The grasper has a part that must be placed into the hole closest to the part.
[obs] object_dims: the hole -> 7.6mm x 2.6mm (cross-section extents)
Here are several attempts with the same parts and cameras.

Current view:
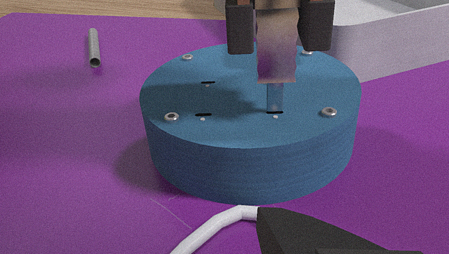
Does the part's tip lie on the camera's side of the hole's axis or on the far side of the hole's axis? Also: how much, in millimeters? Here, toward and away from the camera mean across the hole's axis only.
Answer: 0.0 mm
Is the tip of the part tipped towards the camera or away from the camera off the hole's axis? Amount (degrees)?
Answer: 0.0°
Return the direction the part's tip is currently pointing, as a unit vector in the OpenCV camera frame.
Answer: [0.06, 0.83, 0.56]

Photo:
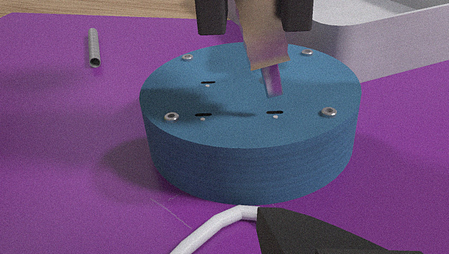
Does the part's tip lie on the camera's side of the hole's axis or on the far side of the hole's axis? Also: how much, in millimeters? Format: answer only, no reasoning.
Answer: camera's side, 4.9 mm
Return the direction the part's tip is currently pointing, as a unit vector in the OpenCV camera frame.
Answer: [0.24, 0.81, 0.53]
